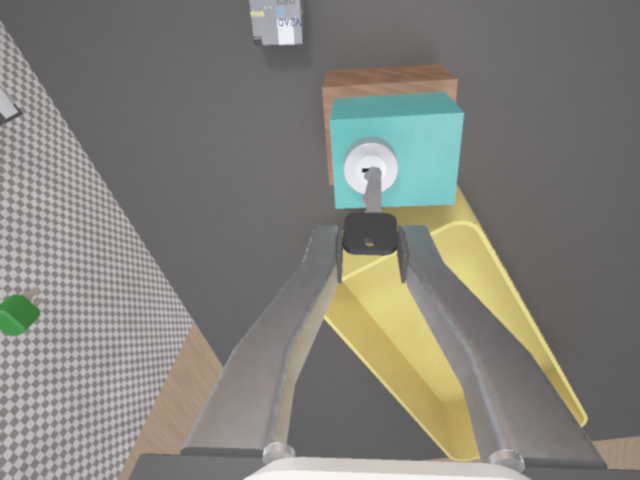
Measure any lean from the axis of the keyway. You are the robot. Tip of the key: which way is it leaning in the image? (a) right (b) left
a
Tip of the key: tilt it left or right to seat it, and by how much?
Left by 4°
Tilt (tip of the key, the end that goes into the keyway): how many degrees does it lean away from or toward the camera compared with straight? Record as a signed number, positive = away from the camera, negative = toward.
-13°
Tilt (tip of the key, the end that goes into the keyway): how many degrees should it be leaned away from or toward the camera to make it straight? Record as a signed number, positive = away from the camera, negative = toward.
13°
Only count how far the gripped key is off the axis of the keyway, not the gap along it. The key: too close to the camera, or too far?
Too close
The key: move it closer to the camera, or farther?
Farther
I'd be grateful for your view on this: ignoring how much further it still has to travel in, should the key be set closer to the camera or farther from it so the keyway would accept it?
farther
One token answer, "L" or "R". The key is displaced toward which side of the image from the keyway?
R
